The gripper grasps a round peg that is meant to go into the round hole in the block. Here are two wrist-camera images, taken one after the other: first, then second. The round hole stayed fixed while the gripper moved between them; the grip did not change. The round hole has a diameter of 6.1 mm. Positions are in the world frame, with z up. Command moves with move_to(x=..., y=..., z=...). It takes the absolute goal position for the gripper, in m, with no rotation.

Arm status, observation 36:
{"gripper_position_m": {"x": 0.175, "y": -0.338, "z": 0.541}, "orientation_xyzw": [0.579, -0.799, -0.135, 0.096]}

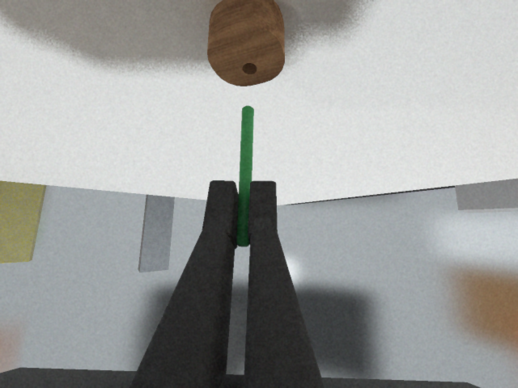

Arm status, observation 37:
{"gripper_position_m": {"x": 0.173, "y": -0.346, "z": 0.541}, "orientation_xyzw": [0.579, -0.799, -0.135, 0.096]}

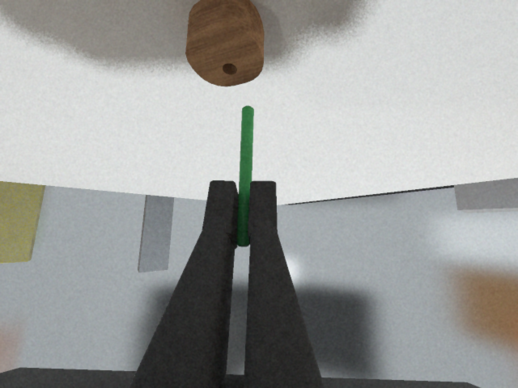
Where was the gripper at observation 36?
{"x": 0.175, "y": -0.338, "z": 0.541}
